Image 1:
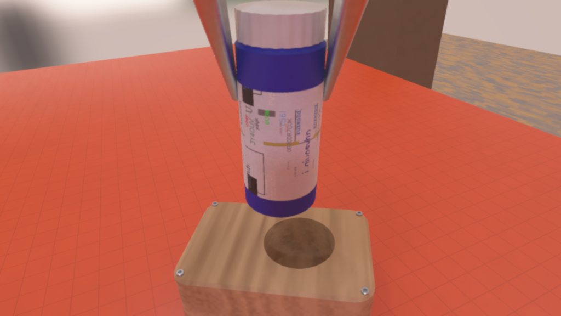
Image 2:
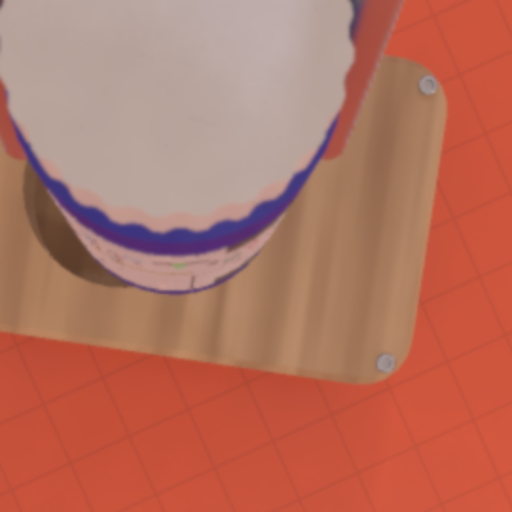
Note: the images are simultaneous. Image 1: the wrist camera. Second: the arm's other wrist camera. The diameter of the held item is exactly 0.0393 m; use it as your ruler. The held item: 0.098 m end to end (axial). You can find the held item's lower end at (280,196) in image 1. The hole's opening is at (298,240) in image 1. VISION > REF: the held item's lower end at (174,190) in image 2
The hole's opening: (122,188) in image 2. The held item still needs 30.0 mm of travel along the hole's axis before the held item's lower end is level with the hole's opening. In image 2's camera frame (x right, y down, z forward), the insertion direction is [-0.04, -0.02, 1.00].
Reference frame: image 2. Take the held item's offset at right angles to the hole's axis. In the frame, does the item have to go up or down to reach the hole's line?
It has to go up in the frame.

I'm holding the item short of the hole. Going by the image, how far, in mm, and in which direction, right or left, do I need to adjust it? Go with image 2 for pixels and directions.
9.9 mm, left

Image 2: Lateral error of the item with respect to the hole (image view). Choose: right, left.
Right

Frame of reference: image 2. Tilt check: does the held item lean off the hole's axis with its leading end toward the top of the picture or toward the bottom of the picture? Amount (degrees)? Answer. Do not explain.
Down, 2°

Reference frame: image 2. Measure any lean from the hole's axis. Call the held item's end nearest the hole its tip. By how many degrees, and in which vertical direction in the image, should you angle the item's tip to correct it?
2° up

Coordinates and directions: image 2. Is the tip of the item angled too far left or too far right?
Too far right

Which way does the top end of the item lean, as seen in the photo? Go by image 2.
Left
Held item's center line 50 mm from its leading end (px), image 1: (280,114)
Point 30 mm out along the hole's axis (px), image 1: (298,200)
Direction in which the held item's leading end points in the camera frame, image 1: [0.00, 0.85, 0.53]
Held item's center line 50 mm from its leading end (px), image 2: (174,134)
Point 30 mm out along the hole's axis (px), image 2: (121,168)
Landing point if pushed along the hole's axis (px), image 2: (169,208)
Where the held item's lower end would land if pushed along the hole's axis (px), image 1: (282,236)

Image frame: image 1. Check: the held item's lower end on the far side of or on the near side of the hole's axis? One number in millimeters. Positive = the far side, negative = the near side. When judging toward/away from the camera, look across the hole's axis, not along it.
4.2

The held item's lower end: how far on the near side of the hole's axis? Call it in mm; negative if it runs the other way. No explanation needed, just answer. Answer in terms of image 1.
-4.2

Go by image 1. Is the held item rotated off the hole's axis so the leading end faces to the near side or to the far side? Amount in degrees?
Far side, 2°

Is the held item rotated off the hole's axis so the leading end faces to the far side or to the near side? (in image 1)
Far side
